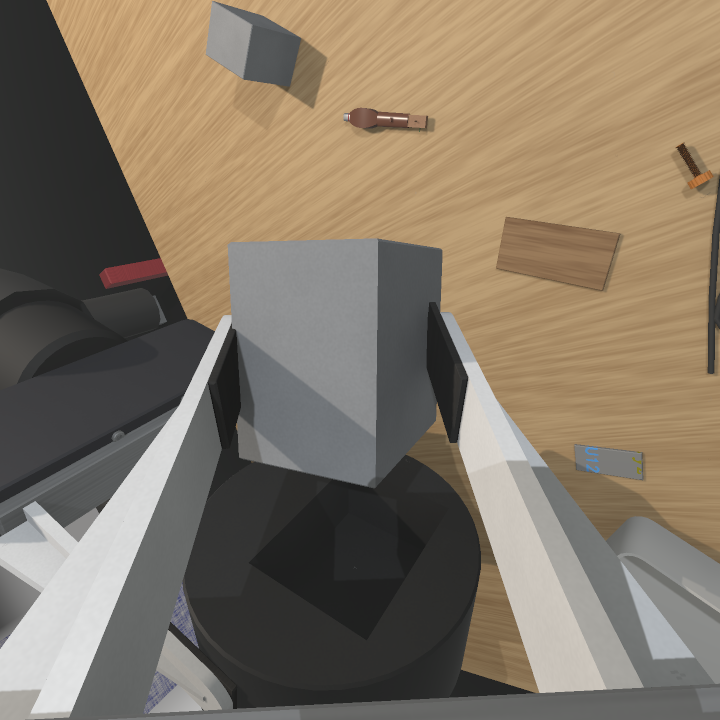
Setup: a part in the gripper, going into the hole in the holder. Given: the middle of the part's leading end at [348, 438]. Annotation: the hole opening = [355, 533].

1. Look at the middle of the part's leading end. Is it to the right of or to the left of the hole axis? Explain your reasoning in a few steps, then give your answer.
Leading end at [348, 438], hole at [355, 533]
Gap along the axis ≈ 40.2 mm
Pushed straight in, it lands at [348, 530]
Its miss has a component of 6.9 px to the left
Scale that way ≈ 2.87 px/mm
Offset = 6.9 / 2.87 = 2.4 mm
=> left
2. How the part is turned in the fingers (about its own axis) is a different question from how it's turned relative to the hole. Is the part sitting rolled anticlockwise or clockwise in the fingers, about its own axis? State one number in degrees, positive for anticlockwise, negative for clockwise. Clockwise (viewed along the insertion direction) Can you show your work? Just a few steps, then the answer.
Across its leading end, its midline runs from [294, 429] to [409, 449]
Square in the fingers, that would run from [283, 439] to [411, 437]
So it's rolled about 28° clockwise
=> -28
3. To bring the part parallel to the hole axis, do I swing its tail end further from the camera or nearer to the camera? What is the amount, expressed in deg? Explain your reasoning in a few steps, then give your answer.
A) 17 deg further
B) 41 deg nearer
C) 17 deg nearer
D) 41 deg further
If it were straight, the part would be seen about 52° from end-on
It's seen about 69° from end-on
Its tail end leans 69 - 52 = 17° further from the camera, so its leading end points nearer to the camera
=> C
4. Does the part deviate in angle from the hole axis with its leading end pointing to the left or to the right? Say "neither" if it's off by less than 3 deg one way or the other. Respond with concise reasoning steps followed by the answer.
Leading end at [348, 438]
50 mm back along its center line: [348, 273]
If it were straight, that would be at [347, 282]
The difference has a component of 0.2 px to the left
At about 3.68 px/mm, that's 0.2 / 3.68 = 0.1 mm
Its tail end leans asin(0.1 / 50) = 0° that way
=> neither
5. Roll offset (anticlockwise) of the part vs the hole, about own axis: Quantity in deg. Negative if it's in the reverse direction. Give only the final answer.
8
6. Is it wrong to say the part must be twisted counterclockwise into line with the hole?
Yes
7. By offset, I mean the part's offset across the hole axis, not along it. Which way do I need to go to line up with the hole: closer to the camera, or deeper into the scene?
Closer to the camera.
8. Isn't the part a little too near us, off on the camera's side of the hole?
No
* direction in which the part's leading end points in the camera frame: [0.00, 0.98, 0.20]
